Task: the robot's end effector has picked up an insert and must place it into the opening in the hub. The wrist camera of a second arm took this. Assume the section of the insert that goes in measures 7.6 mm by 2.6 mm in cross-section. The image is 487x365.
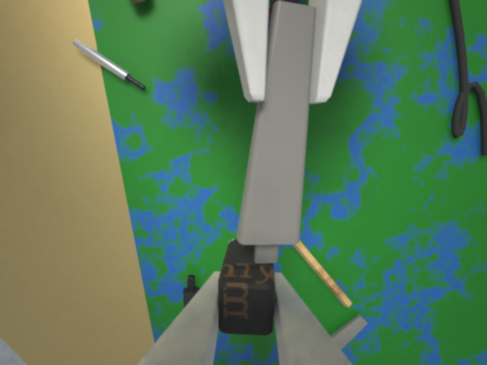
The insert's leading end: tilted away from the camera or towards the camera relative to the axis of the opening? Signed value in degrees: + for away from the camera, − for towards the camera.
2

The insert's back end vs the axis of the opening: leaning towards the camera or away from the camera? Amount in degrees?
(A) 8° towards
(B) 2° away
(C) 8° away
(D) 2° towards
D

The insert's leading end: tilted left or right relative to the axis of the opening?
Left

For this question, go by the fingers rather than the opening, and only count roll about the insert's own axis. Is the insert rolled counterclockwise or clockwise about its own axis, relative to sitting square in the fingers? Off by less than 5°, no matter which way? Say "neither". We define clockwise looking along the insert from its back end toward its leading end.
neither

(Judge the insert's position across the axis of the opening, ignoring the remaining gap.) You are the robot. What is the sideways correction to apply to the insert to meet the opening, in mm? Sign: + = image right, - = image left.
-6.0 mm

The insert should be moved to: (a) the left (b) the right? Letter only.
a

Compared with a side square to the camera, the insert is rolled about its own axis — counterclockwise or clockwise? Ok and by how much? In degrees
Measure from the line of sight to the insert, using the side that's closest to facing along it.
Counterclockwise, 18°

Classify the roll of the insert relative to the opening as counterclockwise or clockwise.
Counterclockwise

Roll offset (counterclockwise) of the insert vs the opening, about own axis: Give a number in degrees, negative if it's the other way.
13
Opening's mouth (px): (246, 266)
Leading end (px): (265, 261)
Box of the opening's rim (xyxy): [233, 263, 259, 269]
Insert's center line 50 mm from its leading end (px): (283, 103)
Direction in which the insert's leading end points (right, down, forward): [-0.08, 0.96, 0.28]
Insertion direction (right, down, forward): [-0.01, 0.97, 0.24]
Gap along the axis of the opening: 2.1 mm
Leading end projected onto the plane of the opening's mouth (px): (264, 266)
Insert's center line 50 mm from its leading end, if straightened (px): (270, 103)
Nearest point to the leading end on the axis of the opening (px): (247, 260)
